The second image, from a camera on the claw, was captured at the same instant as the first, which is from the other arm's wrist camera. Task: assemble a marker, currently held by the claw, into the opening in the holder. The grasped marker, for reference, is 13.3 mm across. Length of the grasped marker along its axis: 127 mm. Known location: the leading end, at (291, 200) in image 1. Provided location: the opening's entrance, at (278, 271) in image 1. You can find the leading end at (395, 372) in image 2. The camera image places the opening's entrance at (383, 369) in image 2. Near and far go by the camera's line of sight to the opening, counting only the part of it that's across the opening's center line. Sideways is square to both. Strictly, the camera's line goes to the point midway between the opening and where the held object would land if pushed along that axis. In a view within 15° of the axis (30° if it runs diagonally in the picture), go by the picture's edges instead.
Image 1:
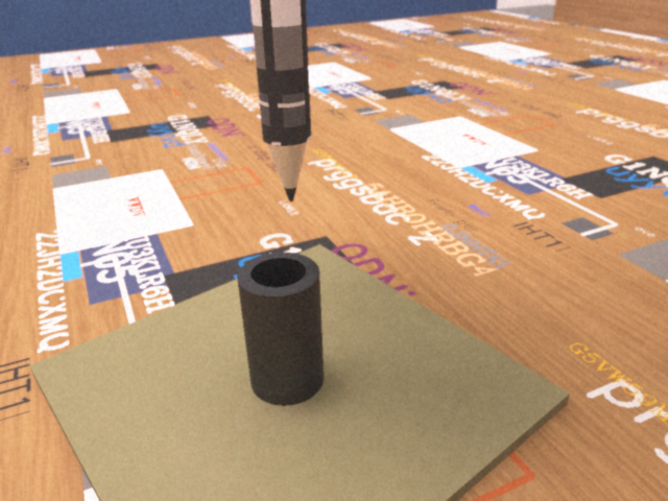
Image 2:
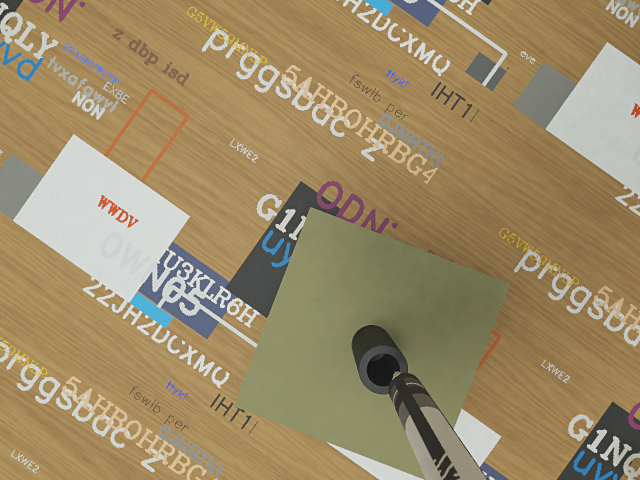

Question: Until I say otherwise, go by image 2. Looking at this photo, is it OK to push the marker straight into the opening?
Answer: No. Shift the marker 4.6 mm left and 4.9 mm to the far side. Then push it straight in.
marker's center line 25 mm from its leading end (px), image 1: (285, 115)
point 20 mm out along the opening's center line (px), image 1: (273, 212)
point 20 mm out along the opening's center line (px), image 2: (390, 385)
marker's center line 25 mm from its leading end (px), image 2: (409, 396)
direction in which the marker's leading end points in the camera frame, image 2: [0.00, -0.01, 1.00]
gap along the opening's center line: 21.2 mm
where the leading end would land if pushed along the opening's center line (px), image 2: (387, 356)
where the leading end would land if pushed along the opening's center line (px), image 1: (295, 263)
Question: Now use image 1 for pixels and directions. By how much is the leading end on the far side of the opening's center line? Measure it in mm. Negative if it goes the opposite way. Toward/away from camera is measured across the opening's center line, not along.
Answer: 4.2
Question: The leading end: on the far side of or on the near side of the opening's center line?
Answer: far side
